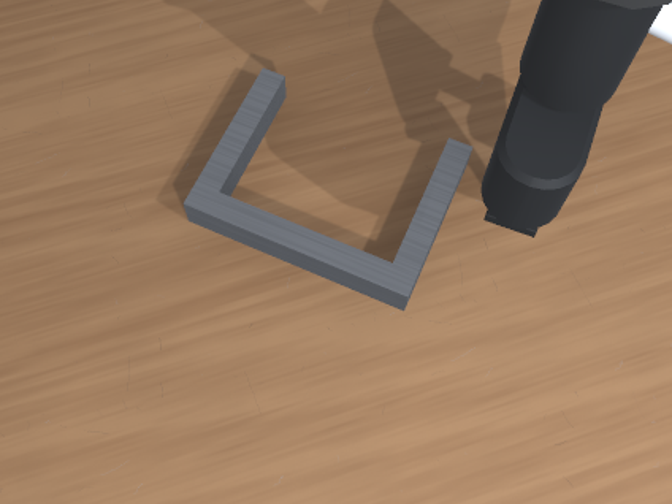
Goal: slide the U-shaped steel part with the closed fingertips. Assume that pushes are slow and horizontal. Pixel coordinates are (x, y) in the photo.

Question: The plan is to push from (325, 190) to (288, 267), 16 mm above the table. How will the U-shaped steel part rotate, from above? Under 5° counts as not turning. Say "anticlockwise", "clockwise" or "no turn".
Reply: no turn
